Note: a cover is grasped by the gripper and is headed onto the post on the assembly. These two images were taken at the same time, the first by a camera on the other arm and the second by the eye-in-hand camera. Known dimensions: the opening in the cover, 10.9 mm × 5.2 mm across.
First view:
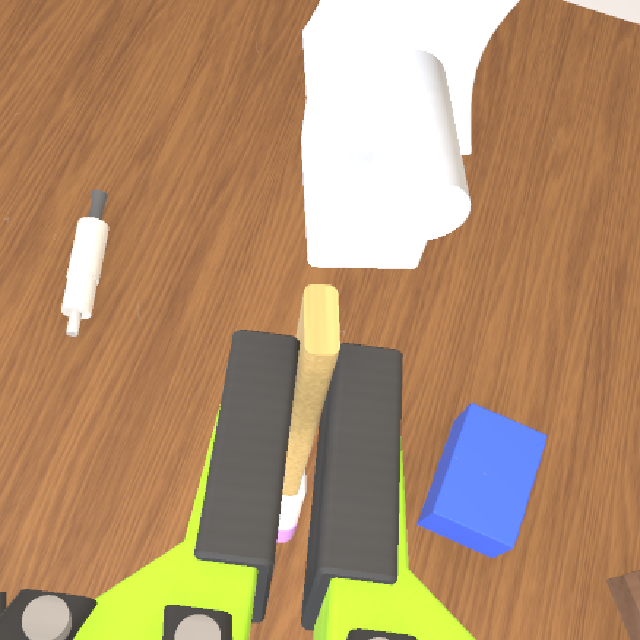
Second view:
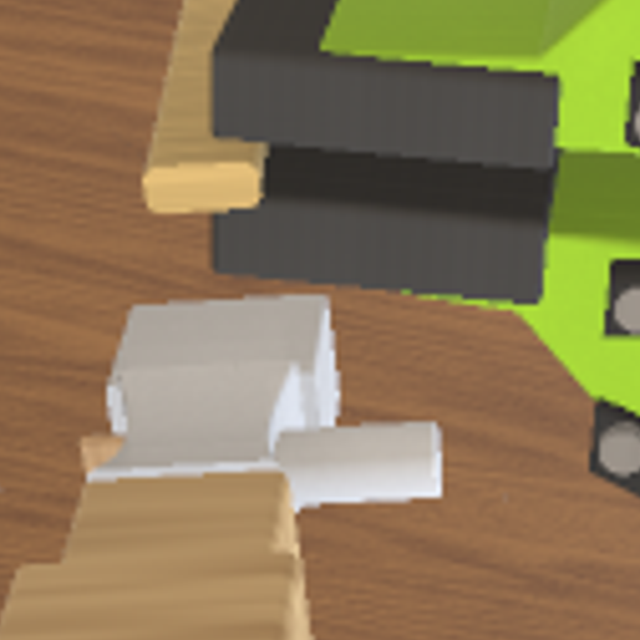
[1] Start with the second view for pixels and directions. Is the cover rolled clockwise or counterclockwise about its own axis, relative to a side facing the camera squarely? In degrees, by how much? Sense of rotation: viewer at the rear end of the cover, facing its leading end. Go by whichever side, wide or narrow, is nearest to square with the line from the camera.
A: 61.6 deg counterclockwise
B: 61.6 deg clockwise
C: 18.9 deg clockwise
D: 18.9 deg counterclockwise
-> D
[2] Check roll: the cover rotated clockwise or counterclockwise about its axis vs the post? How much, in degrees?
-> 1.4 deg counterclockwise
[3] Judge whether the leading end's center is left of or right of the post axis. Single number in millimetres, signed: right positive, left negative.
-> 4.8
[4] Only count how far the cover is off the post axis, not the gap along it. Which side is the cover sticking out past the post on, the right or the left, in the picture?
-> right
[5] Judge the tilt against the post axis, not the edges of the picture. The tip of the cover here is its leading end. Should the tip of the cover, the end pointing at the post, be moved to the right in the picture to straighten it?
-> No
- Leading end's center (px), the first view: [356, 200]
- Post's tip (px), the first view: [321, 318]
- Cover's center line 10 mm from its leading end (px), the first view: [377, 114]
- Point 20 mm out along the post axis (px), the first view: [344, 221]
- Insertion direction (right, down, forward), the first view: [-0.08, 0.47, 0.88]
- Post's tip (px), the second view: [201, 188]
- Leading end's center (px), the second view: [236, 352]
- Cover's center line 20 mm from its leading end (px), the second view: [205, 490]
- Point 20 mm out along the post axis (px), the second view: [183, 294]
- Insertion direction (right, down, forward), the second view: [0.00, -0.57, 0.82]
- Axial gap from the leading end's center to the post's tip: 29.5 mm
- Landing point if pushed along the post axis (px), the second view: [257, 188]
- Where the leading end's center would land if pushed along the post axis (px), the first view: [319, 353]
